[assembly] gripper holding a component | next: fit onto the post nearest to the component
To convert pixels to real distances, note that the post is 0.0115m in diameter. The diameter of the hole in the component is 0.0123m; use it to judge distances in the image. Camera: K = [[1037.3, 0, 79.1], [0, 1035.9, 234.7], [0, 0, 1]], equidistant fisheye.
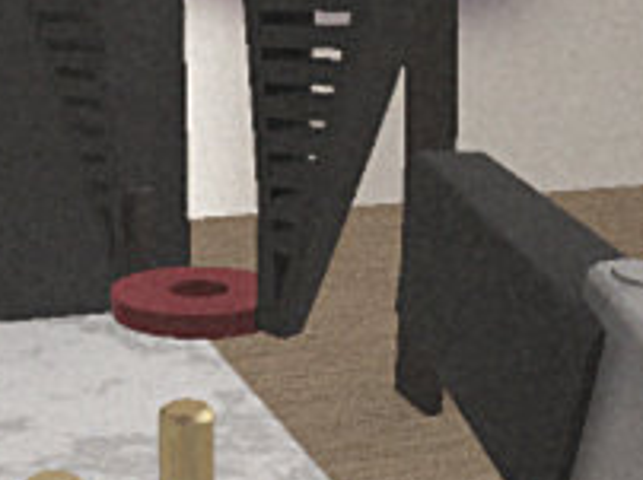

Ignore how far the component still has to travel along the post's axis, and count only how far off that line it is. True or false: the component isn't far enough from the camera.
False

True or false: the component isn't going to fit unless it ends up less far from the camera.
True

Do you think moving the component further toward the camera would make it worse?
No

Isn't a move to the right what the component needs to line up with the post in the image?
No

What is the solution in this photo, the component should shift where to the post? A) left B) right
A

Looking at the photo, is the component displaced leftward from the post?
No
